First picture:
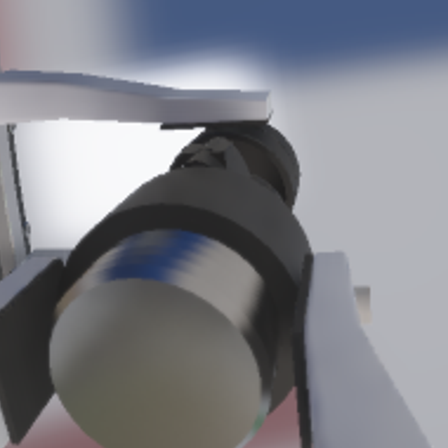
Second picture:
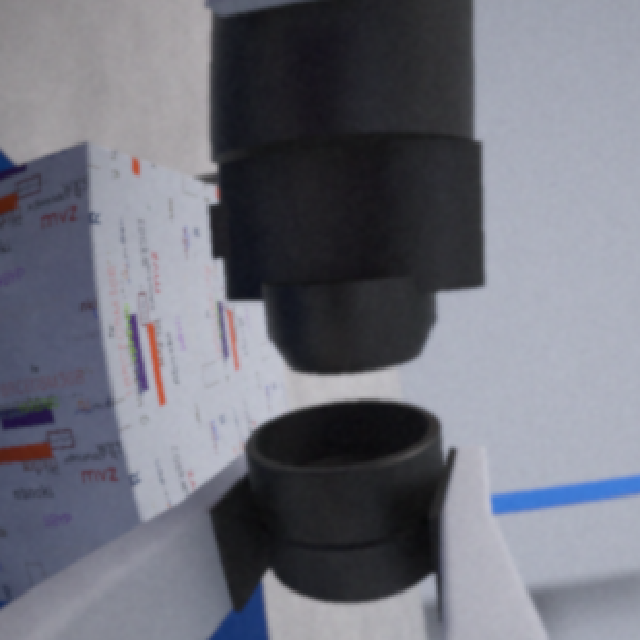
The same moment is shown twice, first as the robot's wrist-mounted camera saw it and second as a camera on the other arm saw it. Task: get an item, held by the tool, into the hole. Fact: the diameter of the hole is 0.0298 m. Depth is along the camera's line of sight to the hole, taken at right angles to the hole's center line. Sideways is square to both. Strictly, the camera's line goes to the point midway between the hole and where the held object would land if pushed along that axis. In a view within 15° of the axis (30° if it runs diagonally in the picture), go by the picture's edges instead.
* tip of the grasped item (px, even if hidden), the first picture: (234, 220)
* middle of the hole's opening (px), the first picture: (227, 197)
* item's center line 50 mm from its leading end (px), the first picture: (187, 310)
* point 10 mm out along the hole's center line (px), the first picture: (220, 208)
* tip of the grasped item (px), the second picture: (354, 356)
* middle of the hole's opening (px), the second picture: (341, 430)
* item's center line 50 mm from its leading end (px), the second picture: (341, 49)
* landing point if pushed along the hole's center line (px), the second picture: (361, 422)
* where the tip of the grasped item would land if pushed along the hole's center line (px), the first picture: (241, 206)
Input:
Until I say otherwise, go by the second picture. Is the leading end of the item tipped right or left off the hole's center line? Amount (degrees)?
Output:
0°
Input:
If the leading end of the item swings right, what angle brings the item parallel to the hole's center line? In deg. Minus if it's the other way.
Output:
0
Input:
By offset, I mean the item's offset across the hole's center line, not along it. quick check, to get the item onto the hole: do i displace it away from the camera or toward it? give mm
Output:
toward the camera, 2.5 mm
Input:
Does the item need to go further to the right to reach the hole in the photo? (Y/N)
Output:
N
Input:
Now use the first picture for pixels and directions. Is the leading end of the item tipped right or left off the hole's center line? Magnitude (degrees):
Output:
0°
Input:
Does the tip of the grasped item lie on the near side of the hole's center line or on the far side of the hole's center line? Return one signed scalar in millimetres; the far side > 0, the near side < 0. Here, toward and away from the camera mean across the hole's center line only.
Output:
0.2
